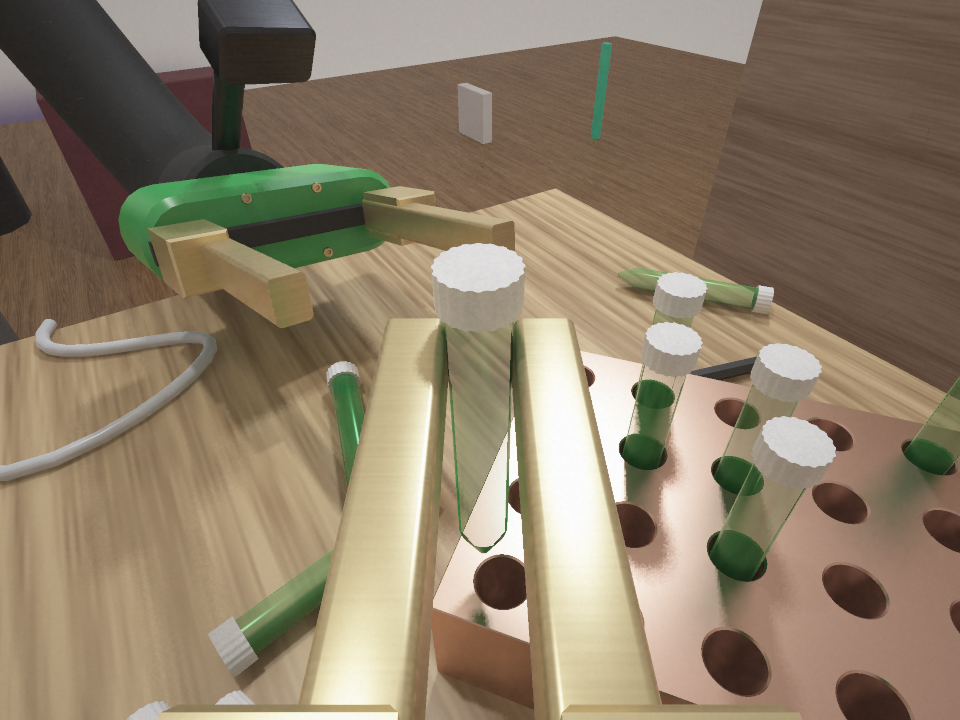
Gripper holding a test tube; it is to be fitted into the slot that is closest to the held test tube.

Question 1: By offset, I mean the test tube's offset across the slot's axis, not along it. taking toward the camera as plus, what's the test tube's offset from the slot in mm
-3.7 mm
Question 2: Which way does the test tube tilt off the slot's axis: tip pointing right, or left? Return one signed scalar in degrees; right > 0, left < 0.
0
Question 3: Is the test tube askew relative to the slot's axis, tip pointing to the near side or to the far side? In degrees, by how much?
1 degree to the far side
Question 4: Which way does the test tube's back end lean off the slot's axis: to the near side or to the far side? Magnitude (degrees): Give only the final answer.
1 degree to the near side
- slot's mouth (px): (502, 580)
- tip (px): (483, 548)
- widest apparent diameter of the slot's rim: 55 px
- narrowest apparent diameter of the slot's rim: 52 px
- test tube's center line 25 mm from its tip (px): (482, 495)
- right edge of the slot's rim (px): (530, 581)
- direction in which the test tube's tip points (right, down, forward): [0.01, 0.76, 0.65]
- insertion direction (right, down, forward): [0.01, 0.77, 0.64]
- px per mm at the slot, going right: 3.5
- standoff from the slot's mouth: 10.9 mm
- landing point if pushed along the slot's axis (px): (483, 568)
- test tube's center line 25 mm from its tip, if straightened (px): (483, 494)
